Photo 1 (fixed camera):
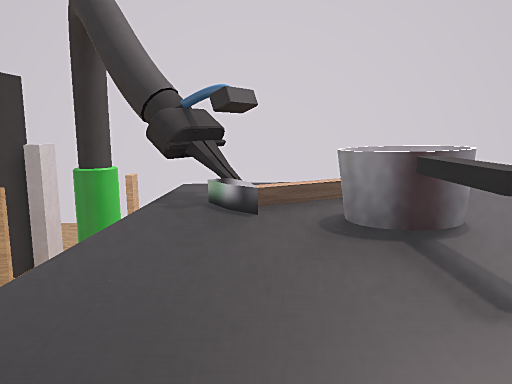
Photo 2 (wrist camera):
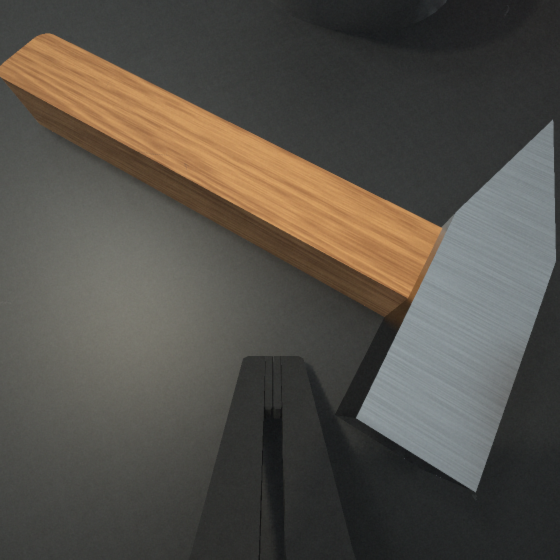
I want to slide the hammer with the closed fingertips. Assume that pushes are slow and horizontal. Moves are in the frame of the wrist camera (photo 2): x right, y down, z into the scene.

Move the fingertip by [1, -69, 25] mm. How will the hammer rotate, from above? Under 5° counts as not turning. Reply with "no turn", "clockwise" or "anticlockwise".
clockwise

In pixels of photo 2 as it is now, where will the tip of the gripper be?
[276, 167]

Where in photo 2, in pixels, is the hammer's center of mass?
[429, 290]
